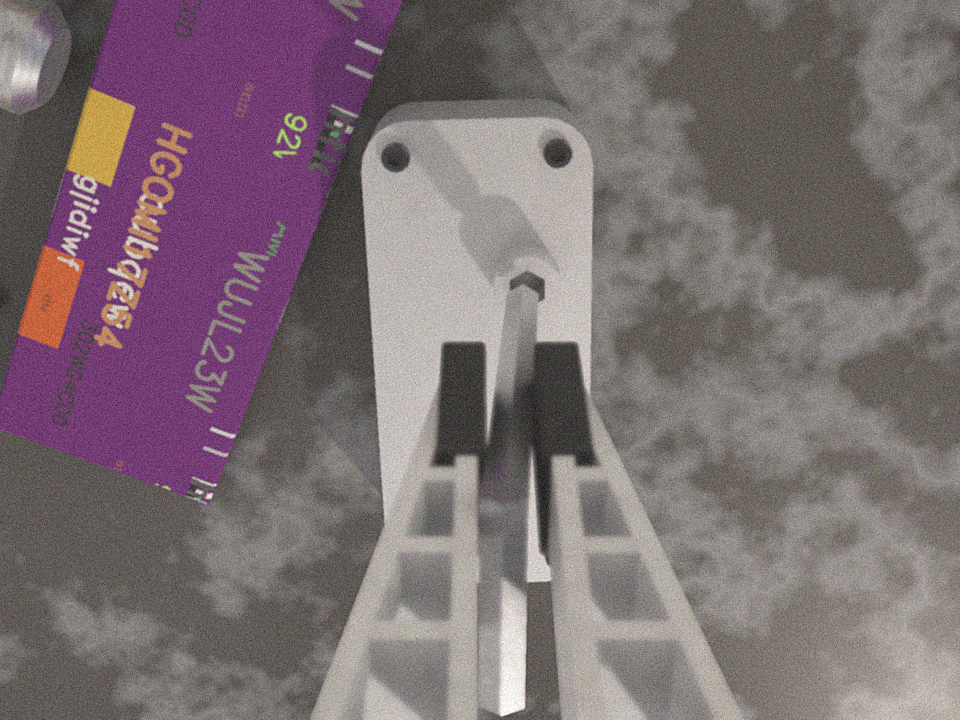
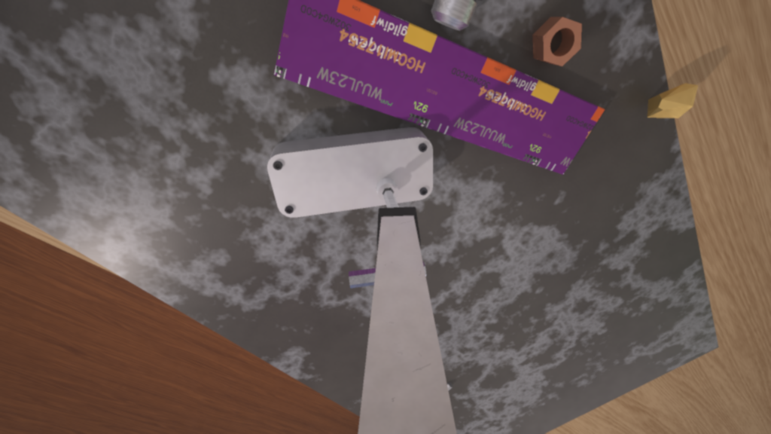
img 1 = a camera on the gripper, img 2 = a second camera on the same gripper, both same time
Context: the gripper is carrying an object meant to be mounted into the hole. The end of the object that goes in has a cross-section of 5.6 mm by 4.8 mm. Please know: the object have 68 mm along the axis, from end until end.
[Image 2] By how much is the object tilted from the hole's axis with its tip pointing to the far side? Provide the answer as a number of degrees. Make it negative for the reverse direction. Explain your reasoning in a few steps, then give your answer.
If it were straight, the object would be seen about 29° from end-on
It's seen about 25° from end-on
Its back end leans 29 - 25 = 4° to the near side, so its tip points to the far side
=> 4
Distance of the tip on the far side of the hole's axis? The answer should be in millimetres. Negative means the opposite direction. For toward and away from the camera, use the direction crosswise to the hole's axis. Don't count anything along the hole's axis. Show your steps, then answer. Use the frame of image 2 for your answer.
Image 2: tip at (388, 194), hole at (388, 192)
Image 1: tip at (522, 300), hole at (527, 289)
Let g be the gap along the axis, d the offset away from image 2's camera, and s the offset to the right in image 2
s ≈ -0.3 mm
In image 2 it looks 1.0 mm out along the axis: 0.47 g + 0.88 d = 1.0
In image 1 it looks -0.9 mm across the axis (right is positive): 0.99 d - 0.12 s = -0.9
Solving: g = 3.9 mm, d = -0.9 mm
=> -0.9
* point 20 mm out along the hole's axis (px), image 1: (533, 335)
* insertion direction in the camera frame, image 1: [0.00, -0.38, 0.93]
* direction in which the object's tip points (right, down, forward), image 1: [0.06, -0.38, 0.92]
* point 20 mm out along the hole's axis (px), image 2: (394, 211)
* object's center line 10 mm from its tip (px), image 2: (391, 203)
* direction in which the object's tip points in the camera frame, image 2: [-0.15, -0.45, 0.88]
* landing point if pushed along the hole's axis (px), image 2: (387, 191)
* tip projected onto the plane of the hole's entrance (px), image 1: (521, 292)
